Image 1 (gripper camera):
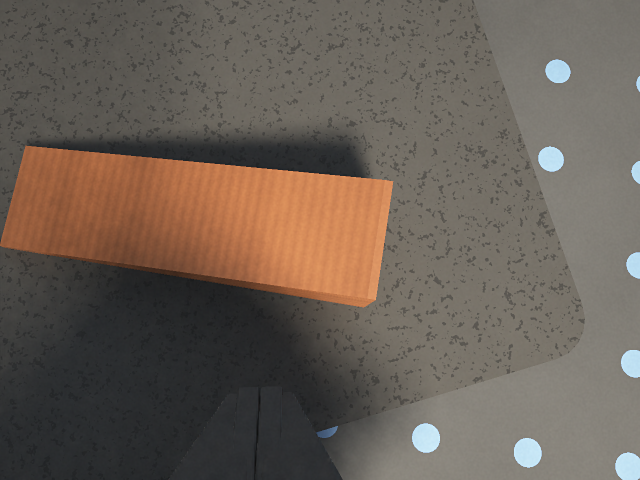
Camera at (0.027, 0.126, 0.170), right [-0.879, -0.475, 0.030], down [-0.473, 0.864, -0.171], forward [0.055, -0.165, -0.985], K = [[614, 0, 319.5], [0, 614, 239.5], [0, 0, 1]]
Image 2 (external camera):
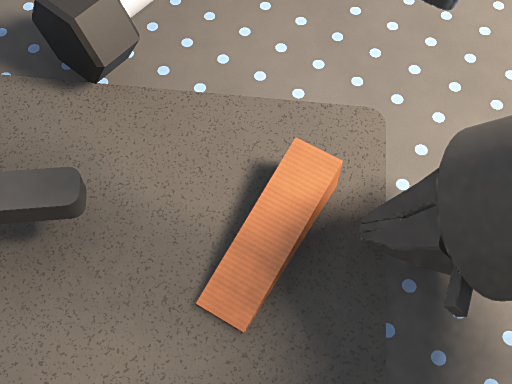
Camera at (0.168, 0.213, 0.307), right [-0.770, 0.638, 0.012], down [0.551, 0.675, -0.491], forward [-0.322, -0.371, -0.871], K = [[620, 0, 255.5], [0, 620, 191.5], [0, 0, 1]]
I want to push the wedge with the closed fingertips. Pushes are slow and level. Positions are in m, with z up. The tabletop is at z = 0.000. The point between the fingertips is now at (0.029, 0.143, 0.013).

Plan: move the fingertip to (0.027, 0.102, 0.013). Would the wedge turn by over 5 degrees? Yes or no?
Yes

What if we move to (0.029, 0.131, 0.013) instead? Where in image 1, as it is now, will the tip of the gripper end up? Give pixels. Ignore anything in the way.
(286, 360)

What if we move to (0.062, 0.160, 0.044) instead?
(63, 416)

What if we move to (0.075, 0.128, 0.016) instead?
(129, 260)

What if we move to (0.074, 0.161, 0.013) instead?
(66, 382)
